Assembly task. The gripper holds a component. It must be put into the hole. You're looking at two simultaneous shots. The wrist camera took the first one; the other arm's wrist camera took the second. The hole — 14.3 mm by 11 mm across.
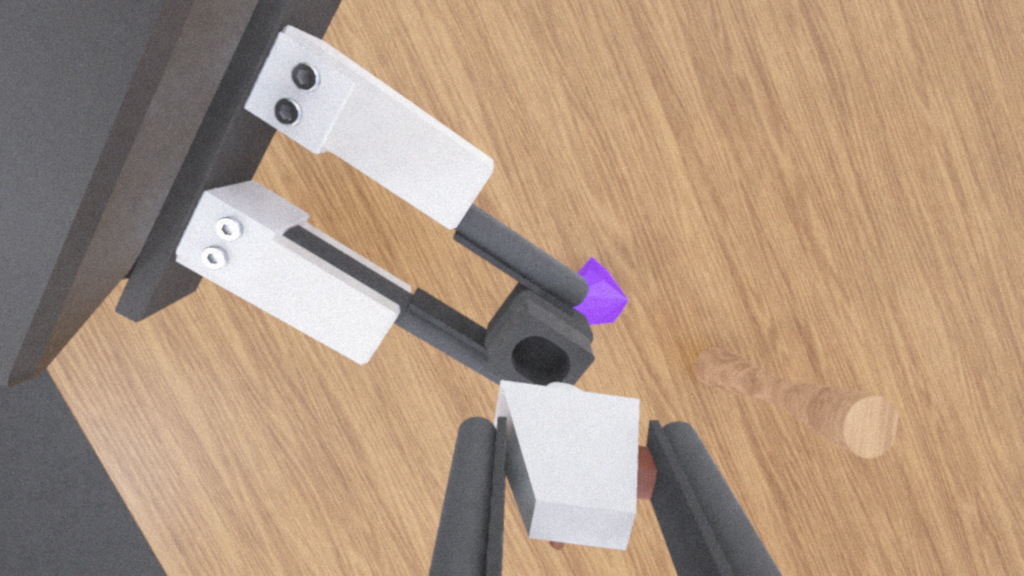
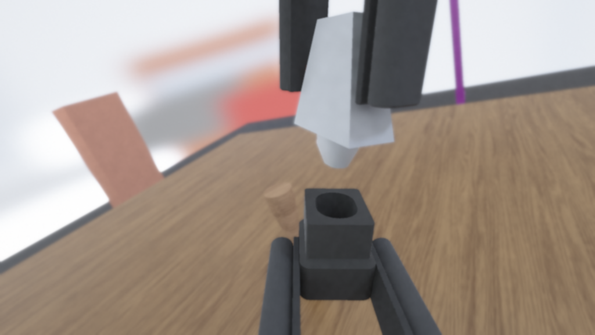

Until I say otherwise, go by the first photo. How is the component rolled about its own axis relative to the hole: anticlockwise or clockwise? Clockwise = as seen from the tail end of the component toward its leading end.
anticlockwise
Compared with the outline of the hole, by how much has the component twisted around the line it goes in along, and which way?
Anticlockwise, 26°.
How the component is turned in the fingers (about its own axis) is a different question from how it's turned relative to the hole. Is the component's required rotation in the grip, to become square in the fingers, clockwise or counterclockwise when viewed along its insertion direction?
Counterclockwise
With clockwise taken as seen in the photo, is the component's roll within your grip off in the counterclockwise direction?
No
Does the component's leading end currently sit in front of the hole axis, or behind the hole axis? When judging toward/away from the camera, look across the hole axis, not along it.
behind
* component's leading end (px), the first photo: [560, 394]
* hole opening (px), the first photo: [541, 361]
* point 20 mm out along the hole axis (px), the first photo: [545, 409]
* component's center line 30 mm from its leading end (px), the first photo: [577, 497]
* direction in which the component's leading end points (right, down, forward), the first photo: [0.01, -0.31, 0.95]
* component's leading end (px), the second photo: [336, 163]
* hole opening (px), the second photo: [335, 204]
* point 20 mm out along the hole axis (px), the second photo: [341, 132]
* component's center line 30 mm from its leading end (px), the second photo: [344, 43]
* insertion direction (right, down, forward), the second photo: [-0.01, 0.93, 0.36]
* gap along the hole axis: 0.0101 m
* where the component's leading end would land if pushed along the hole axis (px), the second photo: [333, 196]
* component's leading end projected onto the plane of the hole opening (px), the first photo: [556, 371]
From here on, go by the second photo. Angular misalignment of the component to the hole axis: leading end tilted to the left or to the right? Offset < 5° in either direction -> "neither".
neither
